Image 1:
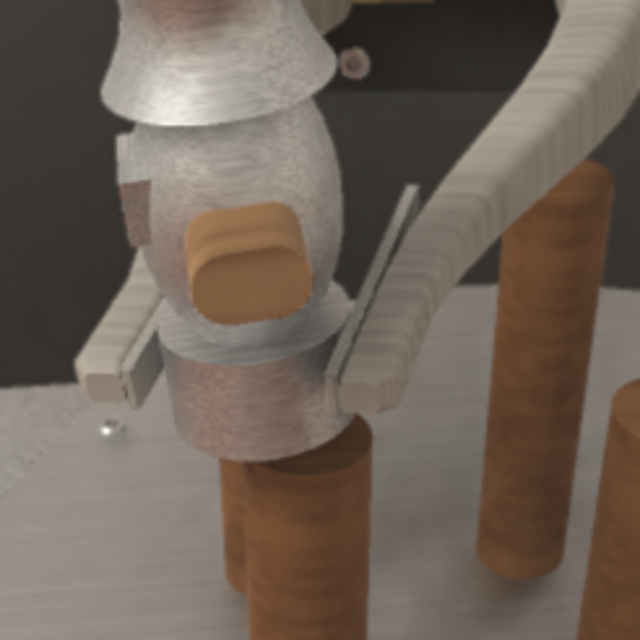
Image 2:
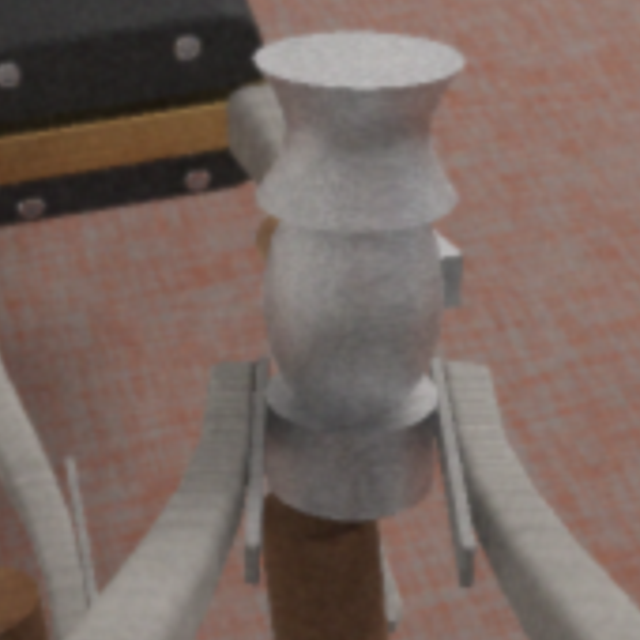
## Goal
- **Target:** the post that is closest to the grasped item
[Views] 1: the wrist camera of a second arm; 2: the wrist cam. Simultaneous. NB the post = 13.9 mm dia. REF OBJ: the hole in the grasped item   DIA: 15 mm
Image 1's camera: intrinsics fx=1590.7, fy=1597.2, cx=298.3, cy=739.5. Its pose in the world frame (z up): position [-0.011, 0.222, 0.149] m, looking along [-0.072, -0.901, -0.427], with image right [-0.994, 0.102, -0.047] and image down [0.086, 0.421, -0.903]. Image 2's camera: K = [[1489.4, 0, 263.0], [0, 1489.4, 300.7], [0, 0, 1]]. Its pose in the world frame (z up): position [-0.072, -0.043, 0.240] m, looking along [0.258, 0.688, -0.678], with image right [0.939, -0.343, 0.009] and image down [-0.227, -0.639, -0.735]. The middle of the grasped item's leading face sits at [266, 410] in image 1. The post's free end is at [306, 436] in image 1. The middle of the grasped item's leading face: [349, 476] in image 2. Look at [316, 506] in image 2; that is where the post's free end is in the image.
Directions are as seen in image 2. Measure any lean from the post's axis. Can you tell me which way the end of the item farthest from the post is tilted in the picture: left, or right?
Right
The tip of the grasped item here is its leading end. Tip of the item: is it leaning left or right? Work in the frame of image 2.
Left.
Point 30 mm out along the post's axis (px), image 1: [304, 160]
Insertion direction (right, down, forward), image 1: [0.01, 0.71, 0.71]
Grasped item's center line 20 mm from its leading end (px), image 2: [353, 318]
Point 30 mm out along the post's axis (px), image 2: [290, 268]
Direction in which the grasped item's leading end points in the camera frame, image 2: [0.00, 0.91, 0.41]
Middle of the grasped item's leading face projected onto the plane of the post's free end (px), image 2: [351, 500]
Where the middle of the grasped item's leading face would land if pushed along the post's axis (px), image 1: [267, 436]
